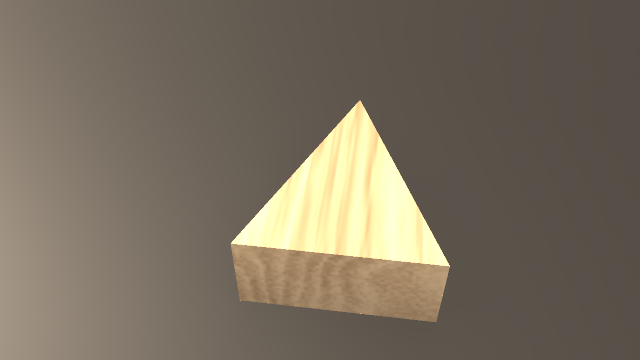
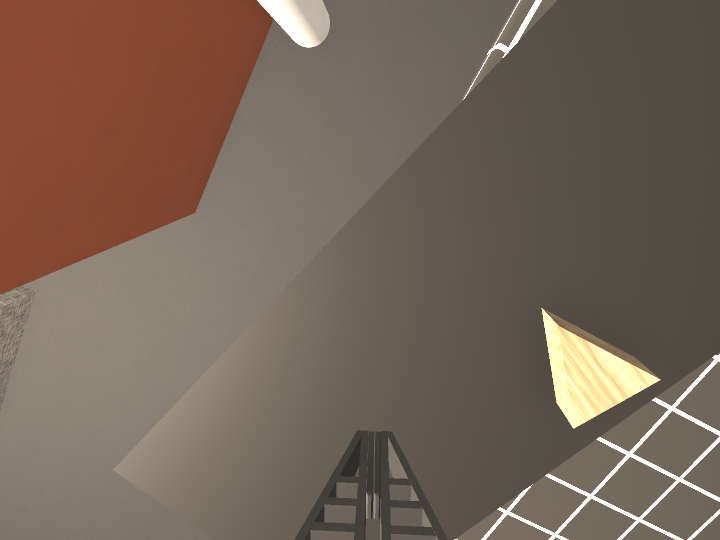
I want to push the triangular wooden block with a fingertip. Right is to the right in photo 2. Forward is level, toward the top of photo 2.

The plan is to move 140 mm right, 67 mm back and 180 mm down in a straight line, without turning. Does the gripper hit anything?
Yes
